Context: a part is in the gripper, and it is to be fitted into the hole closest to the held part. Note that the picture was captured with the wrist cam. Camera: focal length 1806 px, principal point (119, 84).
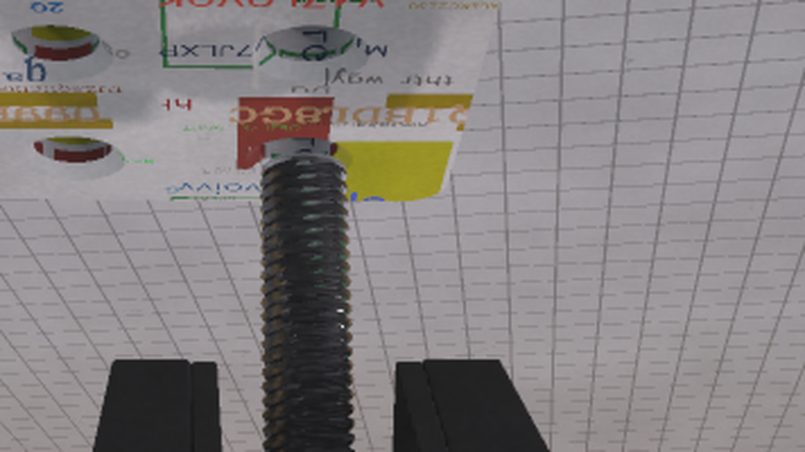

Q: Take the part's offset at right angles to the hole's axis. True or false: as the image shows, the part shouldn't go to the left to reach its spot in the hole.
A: True

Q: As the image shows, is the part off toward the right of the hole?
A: No

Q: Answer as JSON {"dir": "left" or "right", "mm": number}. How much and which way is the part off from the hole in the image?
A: {"dir": "left", "mm": 1}

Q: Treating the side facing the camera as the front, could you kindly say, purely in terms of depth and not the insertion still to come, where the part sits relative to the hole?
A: Behind it

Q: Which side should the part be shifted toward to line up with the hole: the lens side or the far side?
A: the lens side

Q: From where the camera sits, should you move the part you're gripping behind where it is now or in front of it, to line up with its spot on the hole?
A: In front
